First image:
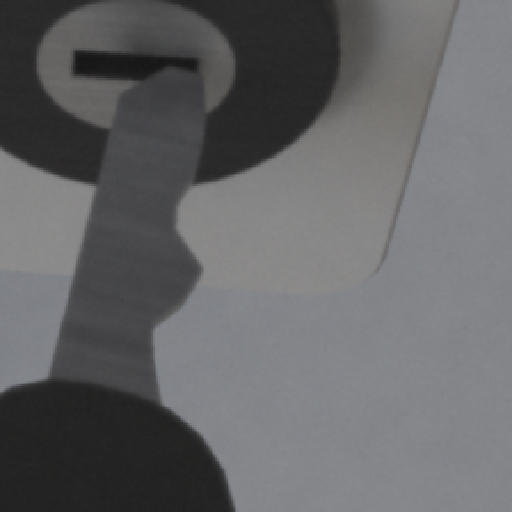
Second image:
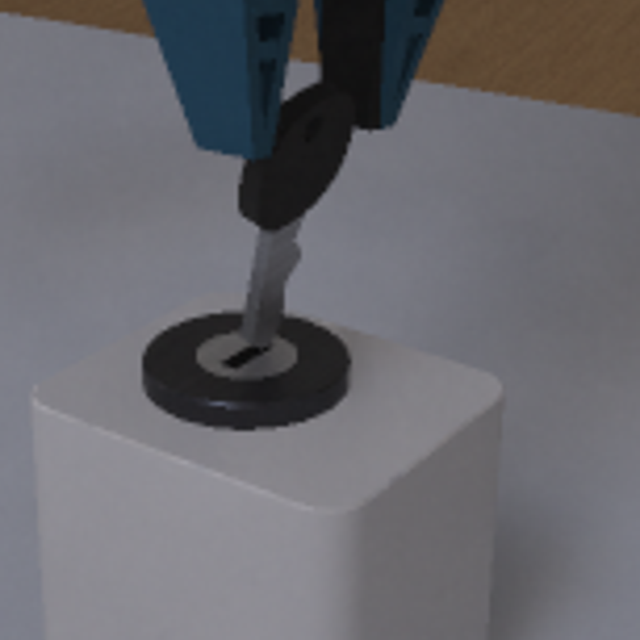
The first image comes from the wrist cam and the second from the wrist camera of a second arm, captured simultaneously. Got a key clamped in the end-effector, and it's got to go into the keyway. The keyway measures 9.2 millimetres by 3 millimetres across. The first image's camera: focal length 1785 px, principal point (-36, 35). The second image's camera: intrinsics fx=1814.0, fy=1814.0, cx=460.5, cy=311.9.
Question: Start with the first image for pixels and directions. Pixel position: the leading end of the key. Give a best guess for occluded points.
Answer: (184, 76)
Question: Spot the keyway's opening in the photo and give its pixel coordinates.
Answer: (135, 67)
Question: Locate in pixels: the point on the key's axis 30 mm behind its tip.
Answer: (90, 475)
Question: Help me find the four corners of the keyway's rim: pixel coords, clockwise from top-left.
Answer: (73, 48), (200, 58), (196, 85), (71, 76)
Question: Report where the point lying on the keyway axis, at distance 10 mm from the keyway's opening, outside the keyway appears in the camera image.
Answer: (130, 172)
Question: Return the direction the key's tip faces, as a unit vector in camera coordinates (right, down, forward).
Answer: [0.26, -0.87, 0.43]
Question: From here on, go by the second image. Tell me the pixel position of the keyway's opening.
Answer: (247, 355)
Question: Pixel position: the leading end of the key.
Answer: (261, 341)
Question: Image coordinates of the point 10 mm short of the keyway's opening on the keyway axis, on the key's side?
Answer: (247, 291)
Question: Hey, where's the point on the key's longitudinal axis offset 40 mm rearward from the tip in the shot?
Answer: (304, 123)
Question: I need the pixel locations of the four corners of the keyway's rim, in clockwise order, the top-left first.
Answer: (218, 364), (258, 340), (274, 346), (235, 370)
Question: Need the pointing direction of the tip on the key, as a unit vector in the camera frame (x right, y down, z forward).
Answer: [-0.21, 0.72, 0.67]
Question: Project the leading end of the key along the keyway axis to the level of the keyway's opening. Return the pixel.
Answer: (261, 345)
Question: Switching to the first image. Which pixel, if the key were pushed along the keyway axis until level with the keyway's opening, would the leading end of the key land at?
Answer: (185, 70)
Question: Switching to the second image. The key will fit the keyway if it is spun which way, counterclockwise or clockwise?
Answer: counterclockwise
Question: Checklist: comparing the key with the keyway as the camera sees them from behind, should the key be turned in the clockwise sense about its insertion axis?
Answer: No
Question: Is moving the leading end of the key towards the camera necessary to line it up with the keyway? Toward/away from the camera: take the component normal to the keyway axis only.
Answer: Yes
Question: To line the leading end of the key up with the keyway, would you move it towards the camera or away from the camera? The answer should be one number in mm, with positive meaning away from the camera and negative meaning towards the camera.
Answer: -3.0
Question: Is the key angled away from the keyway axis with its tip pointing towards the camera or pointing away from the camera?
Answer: Away
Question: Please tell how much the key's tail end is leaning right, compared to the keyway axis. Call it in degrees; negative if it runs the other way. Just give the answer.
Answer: +8
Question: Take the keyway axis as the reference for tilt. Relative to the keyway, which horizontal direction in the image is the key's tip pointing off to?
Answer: Left
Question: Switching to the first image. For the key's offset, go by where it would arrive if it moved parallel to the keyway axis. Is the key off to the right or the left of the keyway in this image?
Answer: The right
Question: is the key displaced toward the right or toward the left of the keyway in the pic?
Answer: toward the right
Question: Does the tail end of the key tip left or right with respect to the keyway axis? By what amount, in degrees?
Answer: Left, 10°
